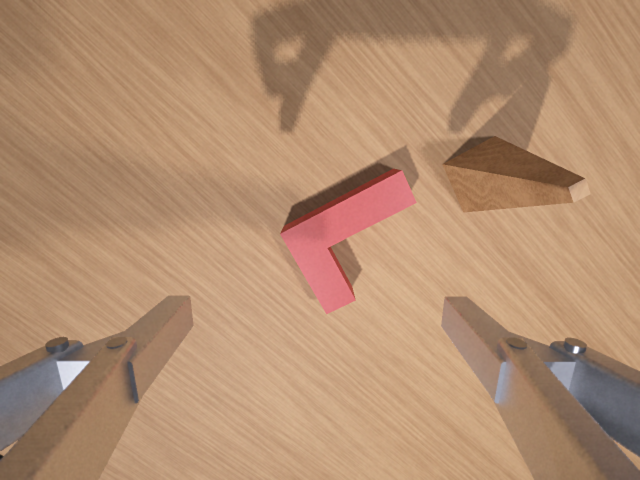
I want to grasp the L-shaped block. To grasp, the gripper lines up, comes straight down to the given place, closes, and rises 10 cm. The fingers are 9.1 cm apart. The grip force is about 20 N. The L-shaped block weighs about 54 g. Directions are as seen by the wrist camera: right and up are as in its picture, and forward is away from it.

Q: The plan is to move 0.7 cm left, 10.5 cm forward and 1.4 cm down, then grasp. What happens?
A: It's held firmly, and lifts cleanly.
